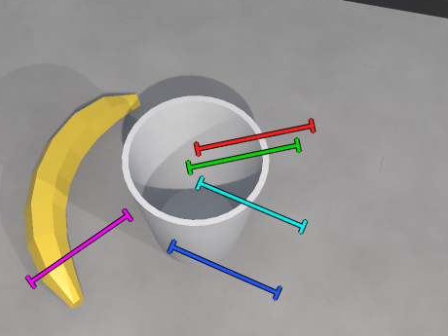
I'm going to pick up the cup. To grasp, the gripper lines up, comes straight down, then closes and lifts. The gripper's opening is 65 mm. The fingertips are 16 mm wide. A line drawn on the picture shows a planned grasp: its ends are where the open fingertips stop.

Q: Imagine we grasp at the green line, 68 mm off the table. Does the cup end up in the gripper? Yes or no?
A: Yes
